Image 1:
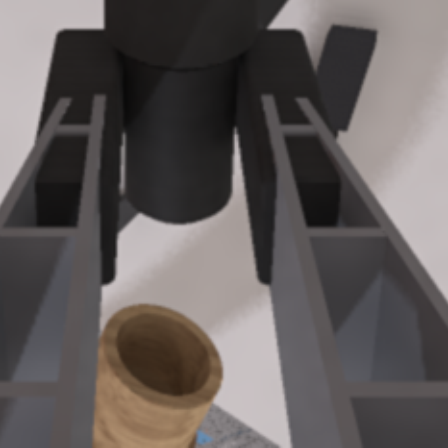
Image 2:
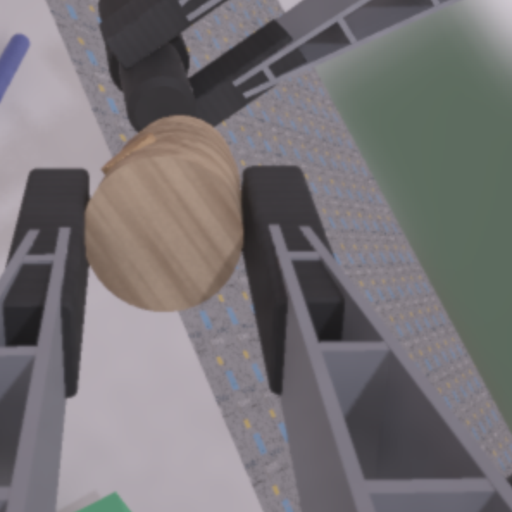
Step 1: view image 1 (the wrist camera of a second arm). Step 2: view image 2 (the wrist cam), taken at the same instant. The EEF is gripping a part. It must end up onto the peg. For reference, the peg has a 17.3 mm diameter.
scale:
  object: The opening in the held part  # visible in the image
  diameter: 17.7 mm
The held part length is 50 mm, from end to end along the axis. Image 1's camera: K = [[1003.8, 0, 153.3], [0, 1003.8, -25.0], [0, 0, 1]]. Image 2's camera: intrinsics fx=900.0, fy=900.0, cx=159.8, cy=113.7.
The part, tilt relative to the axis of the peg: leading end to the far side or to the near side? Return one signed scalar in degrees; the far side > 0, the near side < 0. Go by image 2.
19
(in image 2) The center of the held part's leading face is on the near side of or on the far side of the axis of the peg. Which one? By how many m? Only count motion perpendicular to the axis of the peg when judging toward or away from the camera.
near side, 0.0023 m
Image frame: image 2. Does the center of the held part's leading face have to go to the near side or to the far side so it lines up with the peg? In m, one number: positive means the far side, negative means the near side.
0.0023
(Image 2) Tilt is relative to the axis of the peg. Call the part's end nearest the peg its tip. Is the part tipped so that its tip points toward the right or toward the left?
Its tip points toward the right.
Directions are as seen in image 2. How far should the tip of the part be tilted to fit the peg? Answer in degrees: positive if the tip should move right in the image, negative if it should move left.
-6°
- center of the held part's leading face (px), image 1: (163, 352)
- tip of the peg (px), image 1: (178, 196)
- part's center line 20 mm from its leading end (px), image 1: (126, 427)
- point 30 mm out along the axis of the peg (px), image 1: (175, 333)
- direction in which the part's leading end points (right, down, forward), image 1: [0.34, -0.84, -0.42]
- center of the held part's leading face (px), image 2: (179, 168)
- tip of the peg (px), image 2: (162, 111)
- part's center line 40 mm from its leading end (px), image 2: (166, 218)
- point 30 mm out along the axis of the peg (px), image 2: (178, 170)
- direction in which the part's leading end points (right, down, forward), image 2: [0.08, -0.15, 0.99]
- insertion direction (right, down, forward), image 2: [-0.11, -0.42, 0.90]
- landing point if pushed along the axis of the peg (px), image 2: (161, 103)
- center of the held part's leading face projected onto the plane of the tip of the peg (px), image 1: (165, 201)
